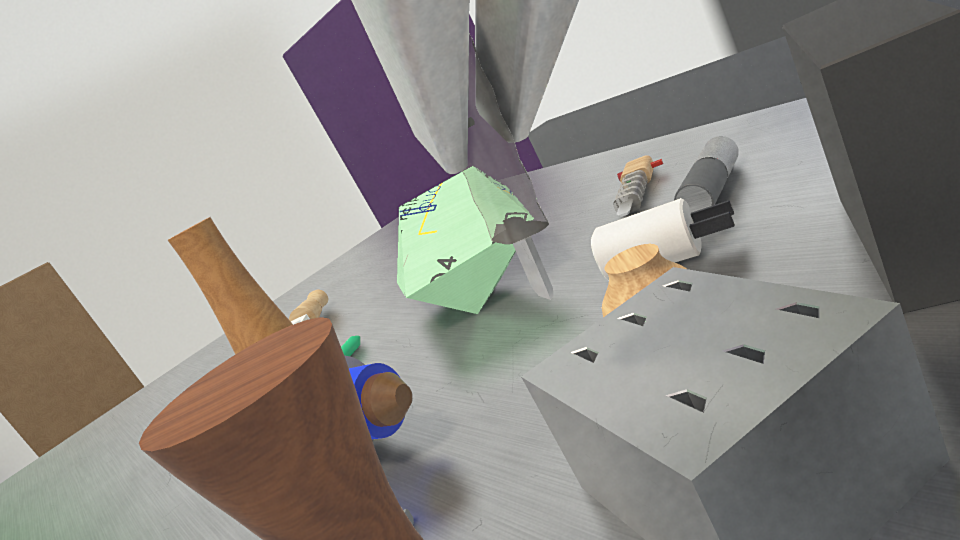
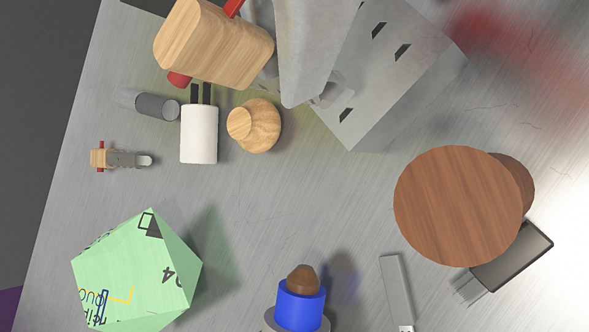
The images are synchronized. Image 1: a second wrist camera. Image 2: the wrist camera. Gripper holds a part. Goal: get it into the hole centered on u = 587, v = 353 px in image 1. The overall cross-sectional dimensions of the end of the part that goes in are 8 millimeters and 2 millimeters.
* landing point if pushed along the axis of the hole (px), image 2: (371, 104)
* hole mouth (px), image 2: (344, 113)

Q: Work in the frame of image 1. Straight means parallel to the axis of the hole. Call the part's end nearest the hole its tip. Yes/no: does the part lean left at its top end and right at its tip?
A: no

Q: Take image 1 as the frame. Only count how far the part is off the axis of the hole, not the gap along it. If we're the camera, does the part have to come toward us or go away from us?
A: away from us

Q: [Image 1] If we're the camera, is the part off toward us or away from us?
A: toward us
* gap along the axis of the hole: 23.9 mm
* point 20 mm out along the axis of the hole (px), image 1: (553, 286)
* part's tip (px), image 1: (547, 296)
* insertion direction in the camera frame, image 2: [0.56, -0.01, 0.83]
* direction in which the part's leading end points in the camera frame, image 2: [0.59, 0.04, 0.80]
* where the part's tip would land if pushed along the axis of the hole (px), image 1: (591, 383)

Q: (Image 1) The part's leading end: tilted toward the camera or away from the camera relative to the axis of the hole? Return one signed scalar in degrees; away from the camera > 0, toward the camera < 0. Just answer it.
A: -1
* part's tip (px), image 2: (348, 97)
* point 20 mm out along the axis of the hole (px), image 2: (323, 109)

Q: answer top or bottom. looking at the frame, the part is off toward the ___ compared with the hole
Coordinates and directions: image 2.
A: top

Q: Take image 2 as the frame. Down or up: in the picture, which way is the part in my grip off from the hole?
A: up

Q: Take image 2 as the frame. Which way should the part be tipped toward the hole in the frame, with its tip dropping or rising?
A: rising

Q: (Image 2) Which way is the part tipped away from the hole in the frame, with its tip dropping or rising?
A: dropping
